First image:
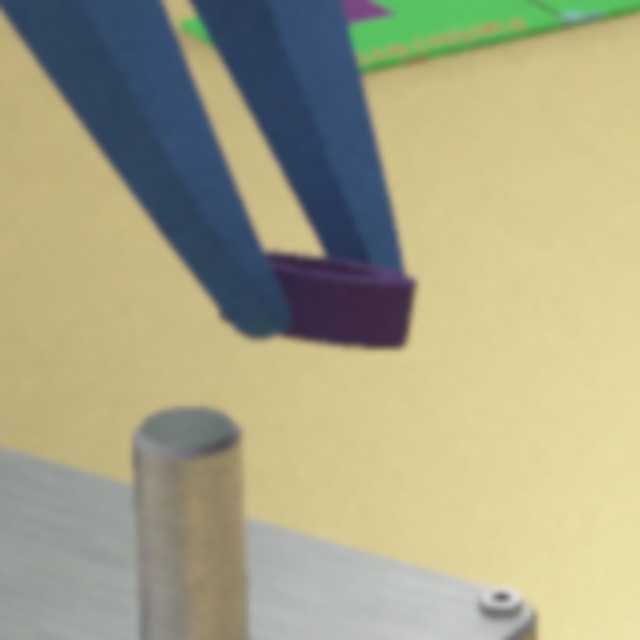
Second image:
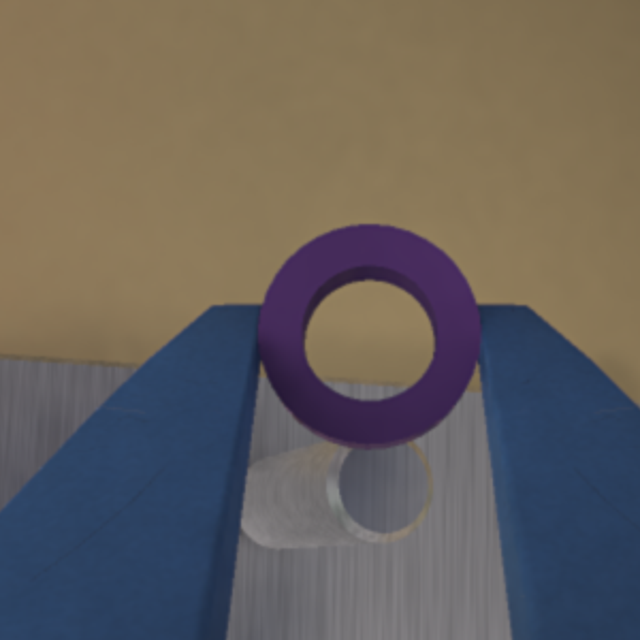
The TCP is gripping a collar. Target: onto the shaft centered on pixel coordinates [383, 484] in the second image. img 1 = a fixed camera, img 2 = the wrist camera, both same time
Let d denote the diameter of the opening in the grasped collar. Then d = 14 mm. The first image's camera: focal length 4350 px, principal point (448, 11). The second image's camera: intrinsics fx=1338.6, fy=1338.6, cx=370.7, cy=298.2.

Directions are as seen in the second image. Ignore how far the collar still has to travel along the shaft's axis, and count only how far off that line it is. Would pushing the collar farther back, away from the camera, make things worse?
No
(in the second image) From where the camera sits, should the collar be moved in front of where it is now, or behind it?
behind
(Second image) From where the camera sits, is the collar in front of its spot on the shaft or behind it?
in front
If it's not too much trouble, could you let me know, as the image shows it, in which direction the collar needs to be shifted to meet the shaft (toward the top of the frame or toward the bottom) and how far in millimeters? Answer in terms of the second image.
Toward the bottom of the frame, 15.5 mm
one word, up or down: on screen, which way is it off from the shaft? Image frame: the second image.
up
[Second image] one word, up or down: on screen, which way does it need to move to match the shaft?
down
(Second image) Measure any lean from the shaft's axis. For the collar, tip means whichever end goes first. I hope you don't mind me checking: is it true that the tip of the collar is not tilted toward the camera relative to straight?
Yes
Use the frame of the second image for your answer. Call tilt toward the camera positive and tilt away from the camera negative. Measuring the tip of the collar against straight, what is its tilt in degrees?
-20°
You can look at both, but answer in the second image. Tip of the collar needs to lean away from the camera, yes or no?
No
